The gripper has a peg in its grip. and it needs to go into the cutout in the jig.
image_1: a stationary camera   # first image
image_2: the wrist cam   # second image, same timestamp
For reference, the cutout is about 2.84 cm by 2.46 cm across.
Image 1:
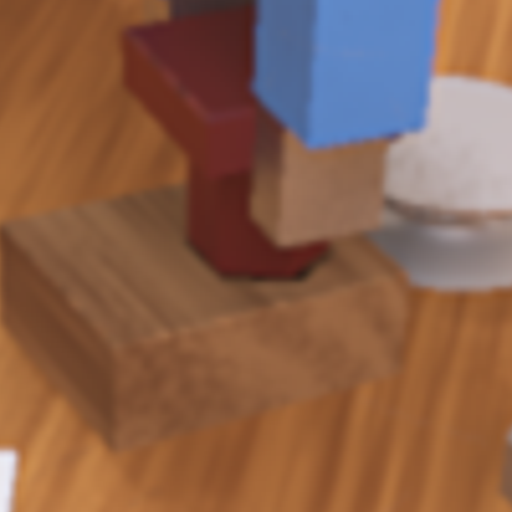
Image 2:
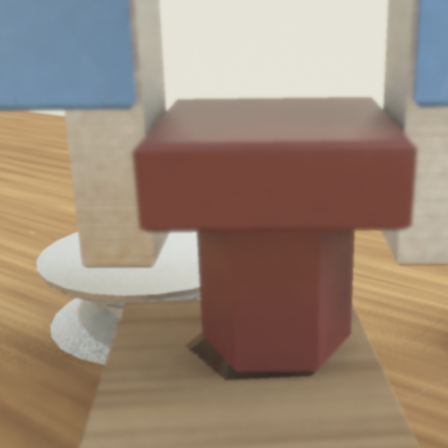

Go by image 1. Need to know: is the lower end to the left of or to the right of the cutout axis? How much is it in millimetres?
Left, 0.5 mm
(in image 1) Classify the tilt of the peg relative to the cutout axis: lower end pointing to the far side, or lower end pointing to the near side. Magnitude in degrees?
Far side, 1°
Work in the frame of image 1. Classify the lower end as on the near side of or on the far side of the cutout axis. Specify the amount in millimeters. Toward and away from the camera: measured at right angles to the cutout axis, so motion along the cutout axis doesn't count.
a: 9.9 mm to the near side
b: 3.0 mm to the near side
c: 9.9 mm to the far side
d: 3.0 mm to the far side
b
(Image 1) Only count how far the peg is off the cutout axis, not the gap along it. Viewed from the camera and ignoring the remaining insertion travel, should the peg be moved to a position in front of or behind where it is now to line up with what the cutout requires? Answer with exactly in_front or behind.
behind
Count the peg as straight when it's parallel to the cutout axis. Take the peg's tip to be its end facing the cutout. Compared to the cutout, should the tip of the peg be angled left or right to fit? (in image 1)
Left.
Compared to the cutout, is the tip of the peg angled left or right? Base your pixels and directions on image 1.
Right.
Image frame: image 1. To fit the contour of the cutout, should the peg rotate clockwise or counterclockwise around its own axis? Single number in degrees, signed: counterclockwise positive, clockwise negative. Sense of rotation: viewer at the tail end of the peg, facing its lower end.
5
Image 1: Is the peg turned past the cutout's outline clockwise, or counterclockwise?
clockwise
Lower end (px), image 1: x=259, y=246
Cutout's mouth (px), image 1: x=261, y=246
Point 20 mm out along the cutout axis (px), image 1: x=266, y=157
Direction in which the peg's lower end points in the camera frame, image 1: [-0.08, 0.80, 0.59]
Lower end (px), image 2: x=276, y=338
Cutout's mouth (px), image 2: x=263, y=342
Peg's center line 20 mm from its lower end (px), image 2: x=275, y=241
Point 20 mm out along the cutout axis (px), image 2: x=262, y=245
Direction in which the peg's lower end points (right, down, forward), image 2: [0.01, 0.93, 0.36]
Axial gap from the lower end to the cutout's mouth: 1.7 mm
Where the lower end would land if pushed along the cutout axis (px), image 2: x=276, y=346
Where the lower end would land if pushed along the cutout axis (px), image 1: x=258, y=253
